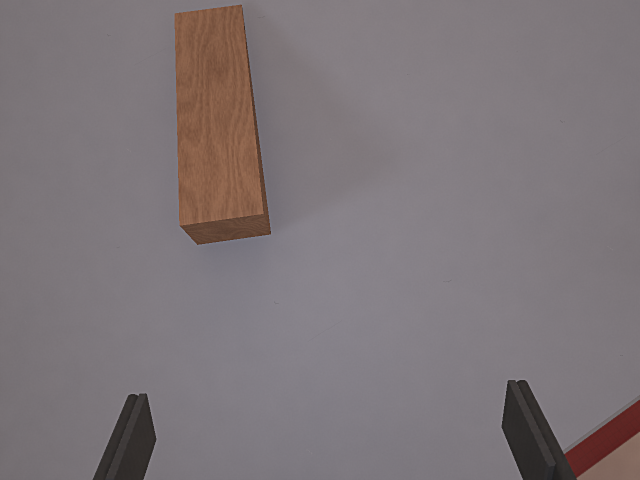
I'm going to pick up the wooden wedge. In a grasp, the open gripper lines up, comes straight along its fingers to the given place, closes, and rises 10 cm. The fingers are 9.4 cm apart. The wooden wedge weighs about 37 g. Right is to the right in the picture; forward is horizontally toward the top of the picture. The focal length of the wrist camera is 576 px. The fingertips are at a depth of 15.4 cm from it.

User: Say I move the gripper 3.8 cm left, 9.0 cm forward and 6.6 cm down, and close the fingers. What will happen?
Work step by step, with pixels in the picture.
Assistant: Open fingertips: [122, 183] and [347, 175]
Their height above the table: 1.4 cm
Way in: clear.
The fingers overlap it by 2.8 cm from their tips.
Width at the pads: 3.5 cm
Once gripped, the pads press on it head-on.
Weight: about 37 g
Center of mass: [220, 142]
The pads can hold that.
Answer: It's held firmly, and lifts cleanly.
